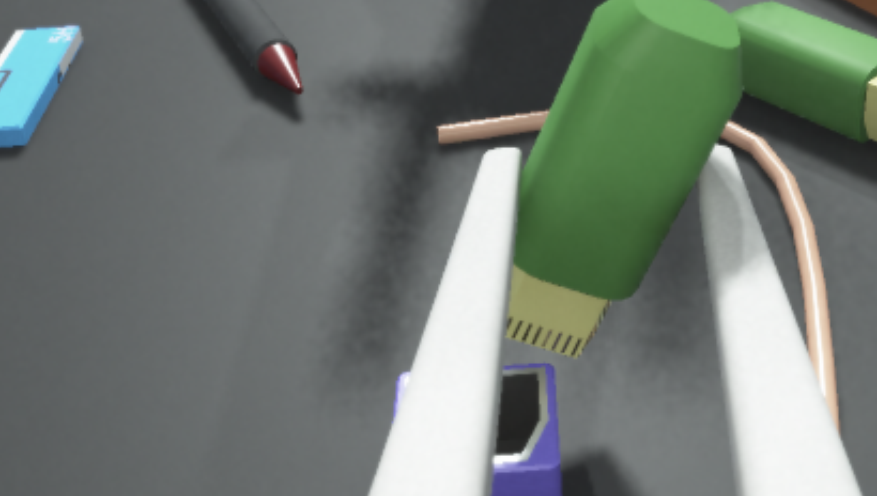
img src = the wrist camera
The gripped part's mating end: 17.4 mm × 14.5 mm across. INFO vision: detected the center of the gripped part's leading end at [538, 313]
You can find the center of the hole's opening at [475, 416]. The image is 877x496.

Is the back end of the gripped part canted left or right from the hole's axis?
right
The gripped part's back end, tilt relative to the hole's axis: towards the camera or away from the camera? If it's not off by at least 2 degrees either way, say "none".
towards
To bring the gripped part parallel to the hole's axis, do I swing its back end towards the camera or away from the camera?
away
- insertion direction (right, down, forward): [0.02, 0.88, 0.47]
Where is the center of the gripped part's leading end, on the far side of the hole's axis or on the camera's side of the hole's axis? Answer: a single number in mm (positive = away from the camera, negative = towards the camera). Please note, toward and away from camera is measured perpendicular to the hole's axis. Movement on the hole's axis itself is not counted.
15.7
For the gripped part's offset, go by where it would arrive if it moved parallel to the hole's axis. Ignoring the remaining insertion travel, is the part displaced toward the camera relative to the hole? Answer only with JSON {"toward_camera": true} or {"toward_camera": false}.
{"toward_camera": false}
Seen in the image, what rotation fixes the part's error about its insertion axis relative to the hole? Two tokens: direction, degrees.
anticlockwise 4.4
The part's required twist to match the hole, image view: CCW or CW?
CCW
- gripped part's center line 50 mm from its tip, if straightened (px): [522, 11]
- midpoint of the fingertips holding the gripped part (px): [607, 158]
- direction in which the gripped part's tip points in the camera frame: [-0.37, 0.81, 0.45]
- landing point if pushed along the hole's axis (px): [539, 331]
